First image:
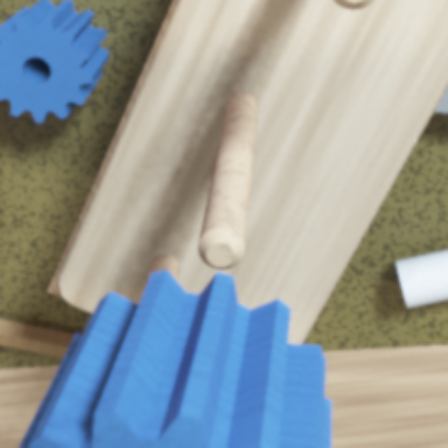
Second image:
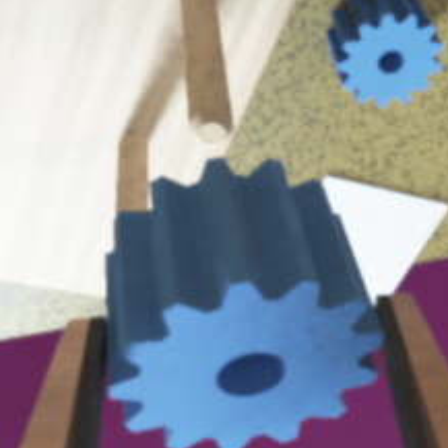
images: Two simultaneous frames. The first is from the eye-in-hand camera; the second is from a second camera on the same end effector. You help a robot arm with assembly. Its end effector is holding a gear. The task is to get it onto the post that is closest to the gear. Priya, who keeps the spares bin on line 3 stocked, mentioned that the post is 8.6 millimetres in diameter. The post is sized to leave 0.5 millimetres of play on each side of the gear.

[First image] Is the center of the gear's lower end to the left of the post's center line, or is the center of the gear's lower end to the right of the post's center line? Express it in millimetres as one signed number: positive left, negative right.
+0.4
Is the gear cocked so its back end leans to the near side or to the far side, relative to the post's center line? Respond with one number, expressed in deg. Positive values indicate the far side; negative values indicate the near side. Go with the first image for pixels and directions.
-1
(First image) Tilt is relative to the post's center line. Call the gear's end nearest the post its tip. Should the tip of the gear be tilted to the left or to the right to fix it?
The tip should be tilted to the left.
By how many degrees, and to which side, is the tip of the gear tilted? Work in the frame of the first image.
4° to the right
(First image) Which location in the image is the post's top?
x=220, y=255
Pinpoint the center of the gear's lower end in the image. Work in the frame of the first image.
x=198, y=386
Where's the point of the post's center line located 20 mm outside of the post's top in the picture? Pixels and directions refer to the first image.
x=208, y=334
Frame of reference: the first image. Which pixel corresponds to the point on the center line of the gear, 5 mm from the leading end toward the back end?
x=191, y=414
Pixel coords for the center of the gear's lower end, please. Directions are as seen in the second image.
x=226, y=247
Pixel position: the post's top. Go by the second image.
x=212, y=134
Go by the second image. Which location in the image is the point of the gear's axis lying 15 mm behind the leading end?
x=241, y=322
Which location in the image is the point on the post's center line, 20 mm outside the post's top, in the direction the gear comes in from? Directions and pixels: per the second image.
x=219, y=205
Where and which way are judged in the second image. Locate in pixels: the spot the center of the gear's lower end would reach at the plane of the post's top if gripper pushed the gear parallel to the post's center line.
x=214, y=133
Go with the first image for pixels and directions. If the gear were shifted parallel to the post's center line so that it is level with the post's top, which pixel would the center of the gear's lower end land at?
x=218, y=255
